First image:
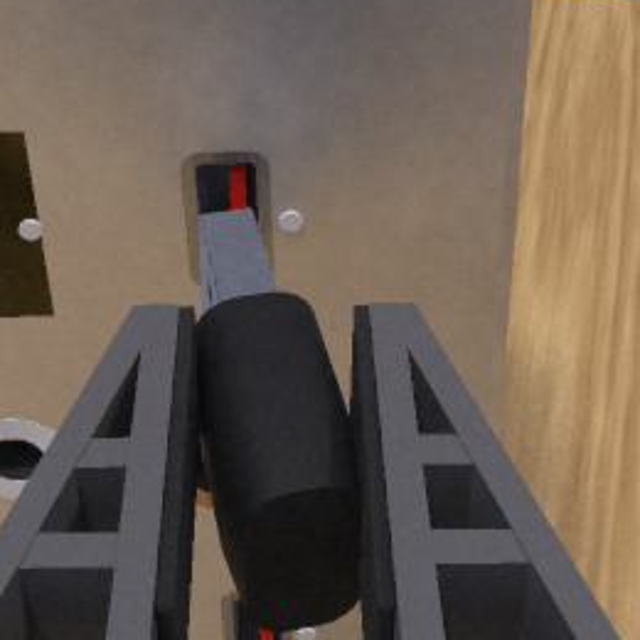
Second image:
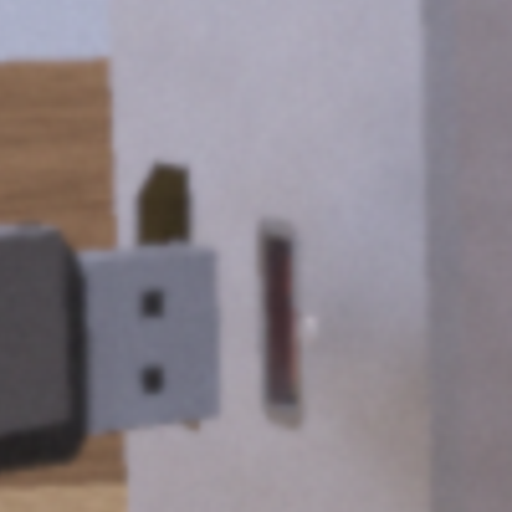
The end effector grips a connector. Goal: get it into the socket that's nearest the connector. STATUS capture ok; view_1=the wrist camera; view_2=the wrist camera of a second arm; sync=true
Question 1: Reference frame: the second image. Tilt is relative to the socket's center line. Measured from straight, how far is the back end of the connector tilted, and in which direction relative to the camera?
11°, toward the camera

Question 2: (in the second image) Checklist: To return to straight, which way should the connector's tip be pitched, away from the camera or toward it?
The tip should be pitched 11° toward the camera.
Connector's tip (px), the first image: [226, 266]
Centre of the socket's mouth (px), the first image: [229, 221]
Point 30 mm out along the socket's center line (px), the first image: [217, 503]
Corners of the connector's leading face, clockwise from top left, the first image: [197, 213], [252, 205], [253, 317], [201, 324]
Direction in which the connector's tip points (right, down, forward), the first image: [-0.21, -0.51, 0.83]
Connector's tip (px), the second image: [203, 329]
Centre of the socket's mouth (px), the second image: [279, 323]
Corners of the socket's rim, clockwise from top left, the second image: [263, 232], [291, 237], [296, 415], [268, 405]
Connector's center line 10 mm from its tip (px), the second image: [81, 343]
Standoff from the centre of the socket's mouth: 5.9 mm
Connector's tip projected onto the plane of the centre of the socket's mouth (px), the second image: [279, 323]
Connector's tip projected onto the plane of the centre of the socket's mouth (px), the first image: [228, 221]

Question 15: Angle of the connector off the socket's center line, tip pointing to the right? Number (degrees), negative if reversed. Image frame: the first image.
-11

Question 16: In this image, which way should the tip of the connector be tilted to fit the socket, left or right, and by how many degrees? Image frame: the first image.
Right, 11 degrees
